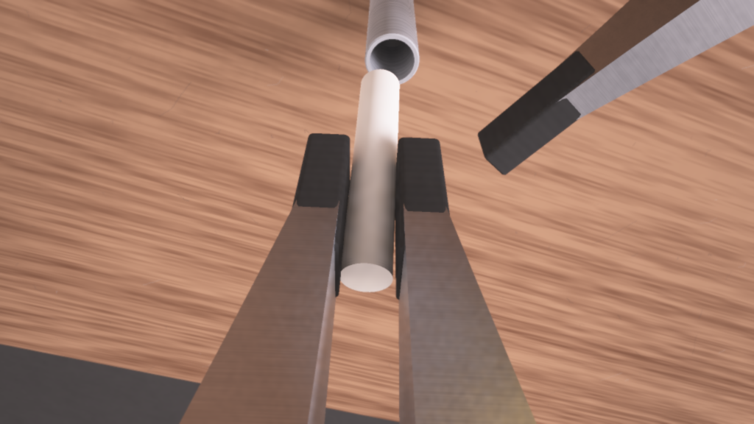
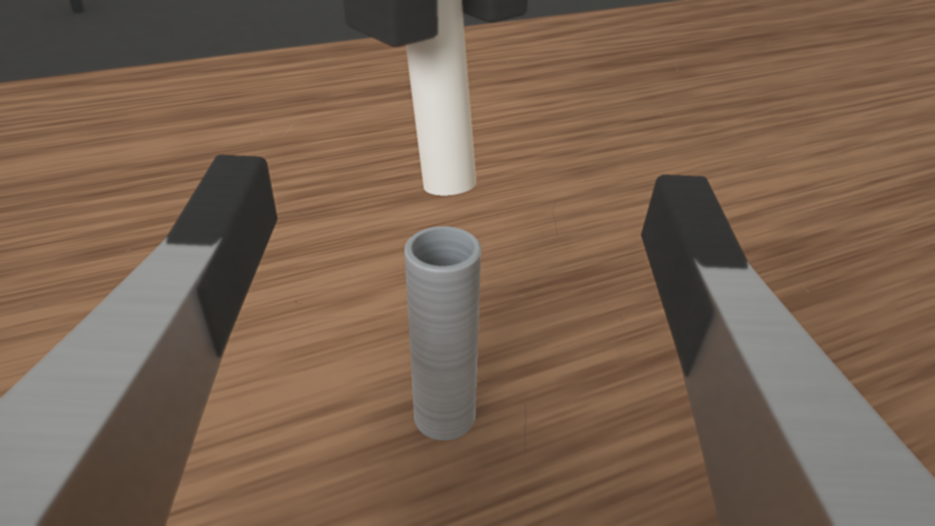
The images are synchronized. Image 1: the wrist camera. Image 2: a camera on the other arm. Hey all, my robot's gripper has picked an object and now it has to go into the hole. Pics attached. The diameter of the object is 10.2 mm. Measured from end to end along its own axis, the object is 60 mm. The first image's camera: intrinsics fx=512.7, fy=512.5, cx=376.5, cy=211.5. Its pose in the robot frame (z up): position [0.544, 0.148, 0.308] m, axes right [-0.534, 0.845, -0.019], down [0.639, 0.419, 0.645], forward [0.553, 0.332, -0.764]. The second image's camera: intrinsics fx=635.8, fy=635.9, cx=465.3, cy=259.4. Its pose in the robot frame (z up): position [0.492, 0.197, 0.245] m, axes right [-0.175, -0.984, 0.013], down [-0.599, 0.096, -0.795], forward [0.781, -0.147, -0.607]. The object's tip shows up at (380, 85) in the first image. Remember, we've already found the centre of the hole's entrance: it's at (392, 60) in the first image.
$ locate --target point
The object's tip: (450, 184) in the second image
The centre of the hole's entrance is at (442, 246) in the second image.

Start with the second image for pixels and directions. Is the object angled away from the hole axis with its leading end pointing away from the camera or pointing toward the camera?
toward
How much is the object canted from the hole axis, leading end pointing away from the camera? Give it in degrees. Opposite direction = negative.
-9
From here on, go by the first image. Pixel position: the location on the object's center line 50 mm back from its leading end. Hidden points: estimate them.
(369, 235)
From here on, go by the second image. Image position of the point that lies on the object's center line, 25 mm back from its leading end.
(436, 51)
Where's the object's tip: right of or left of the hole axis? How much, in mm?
right, 1.5 mm
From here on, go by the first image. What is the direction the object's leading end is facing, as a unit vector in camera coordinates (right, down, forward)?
[0.05, -0.77, 0.64]
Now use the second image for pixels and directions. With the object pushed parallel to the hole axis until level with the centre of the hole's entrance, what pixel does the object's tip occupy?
(450, 237)
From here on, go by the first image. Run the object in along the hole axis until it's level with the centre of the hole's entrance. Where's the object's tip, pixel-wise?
(380, 65)
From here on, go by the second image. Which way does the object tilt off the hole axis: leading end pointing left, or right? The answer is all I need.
right
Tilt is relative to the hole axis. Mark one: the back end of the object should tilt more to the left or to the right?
right
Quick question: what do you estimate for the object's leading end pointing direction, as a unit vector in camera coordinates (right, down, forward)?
[0.08, 0.87, 0.48]
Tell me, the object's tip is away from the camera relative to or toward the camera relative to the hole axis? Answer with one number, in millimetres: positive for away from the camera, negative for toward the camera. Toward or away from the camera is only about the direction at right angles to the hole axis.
+3.1
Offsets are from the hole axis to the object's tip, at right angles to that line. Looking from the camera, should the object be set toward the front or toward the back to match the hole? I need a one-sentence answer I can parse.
It should be set toward the front.
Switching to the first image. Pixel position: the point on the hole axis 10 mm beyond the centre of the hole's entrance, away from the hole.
(392, 76)
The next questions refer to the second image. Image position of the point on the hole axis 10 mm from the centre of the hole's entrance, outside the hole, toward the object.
(442, 204)
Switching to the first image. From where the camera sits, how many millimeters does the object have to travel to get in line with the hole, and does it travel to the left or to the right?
3.2 mm, to the right
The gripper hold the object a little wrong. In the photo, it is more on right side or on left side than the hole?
Left side
